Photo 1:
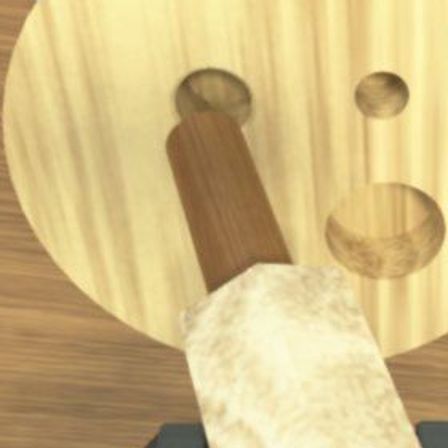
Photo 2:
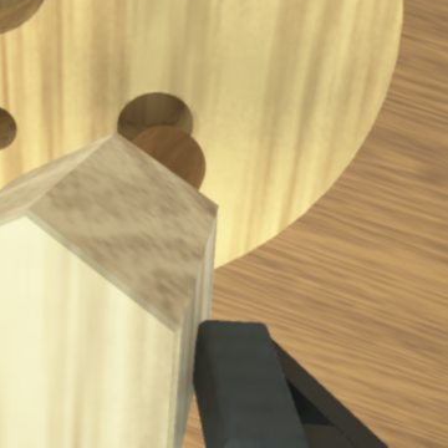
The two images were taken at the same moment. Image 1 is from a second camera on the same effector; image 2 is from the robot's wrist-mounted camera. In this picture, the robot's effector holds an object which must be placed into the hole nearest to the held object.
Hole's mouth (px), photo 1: (213, 105)
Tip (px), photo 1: (203, 140)
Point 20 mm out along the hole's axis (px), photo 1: (202, 151)
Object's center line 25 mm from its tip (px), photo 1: (234, 231)
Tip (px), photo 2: (165, 164)
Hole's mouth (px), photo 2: (155, 128)
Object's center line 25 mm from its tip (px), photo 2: (140, 202)
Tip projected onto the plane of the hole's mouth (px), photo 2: (156, 127)
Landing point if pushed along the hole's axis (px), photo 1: (212, 106)
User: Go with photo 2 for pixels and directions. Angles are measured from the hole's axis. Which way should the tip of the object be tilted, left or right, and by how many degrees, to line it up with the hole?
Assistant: Left, 13.2 degrees
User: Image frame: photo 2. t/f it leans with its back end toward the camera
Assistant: true
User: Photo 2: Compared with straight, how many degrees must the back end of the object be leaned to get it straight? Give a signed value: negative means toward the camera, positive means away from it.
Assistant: +20.9°
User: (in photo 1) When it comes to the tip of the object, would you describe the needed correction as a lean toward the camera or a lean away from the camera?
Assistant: Away
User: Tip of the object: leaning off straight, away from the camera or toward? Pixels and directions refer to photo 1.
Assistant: Toward
